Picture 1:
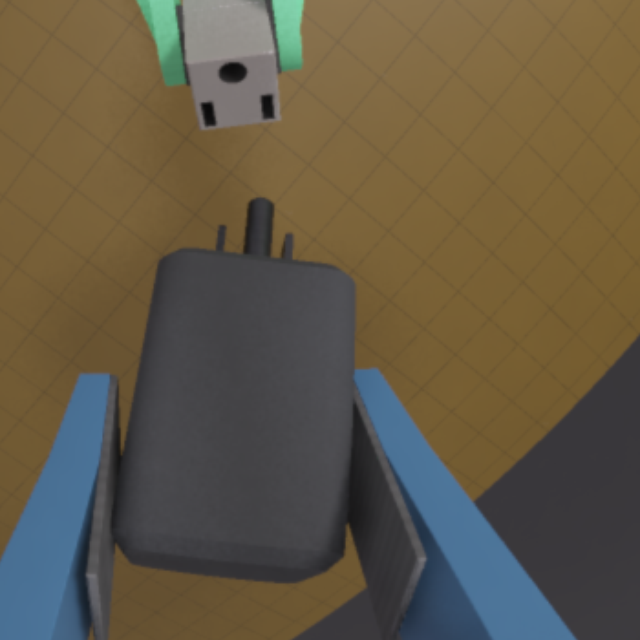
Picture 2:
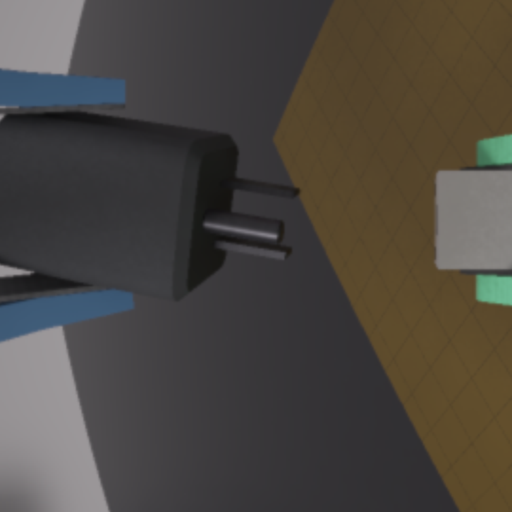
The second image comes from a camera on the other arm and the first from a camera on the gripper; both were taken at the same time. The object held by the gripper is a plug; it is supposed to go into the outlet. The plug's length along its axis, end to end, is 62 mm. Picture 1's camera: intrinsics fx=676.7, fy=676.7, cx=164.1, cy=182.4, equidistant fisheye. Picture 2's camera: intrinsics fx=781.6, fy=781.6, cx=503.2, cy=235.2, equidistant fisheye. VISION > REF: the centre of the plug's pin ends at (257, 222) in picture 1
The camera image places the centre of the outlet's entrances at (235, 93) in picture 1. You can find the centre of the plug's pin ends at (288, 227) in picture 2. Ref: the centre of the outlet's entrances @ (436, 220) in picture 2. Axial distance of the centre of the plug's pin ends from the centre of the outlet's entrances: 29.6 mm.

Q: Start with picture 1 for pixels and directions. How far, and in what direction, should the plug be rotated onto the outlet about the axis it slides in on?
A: 10 degrees counterclockwise

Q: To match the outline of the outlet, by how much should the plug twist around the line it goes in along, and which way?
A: Anticlockwise, 10°.

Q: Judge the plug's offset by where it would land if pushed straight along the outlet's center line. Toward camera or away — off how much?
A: 5 mm away from the camera.

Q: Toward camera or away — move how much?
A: 5 mm toward the camera.

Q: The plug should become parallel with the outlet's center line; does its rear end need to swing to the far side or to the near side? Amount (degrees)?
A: 0°

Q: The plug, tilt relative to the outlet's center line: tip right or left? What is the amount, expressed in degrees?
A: 9° right

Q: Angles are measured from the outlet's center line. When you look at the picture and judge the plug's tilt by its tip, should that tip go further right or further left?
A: The tip should go further left.
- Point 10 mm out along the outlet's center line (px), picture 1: (239, 128)
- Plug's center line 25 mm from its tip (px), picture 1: (245, 345)
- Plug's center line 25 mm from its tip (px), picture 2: (172, 207)
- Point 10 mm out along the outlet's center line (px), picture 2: (384, 220)
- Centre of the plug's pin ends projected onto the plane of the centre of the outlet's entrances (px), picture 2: (435, 227)
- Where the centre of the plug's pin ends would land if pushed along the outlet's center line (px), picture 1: (243, 108)

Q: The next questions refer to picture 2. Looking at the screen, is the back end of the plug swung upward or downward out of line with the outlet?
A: upward

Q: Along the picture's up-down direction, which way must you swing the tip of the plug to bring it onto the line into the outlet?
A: Upward
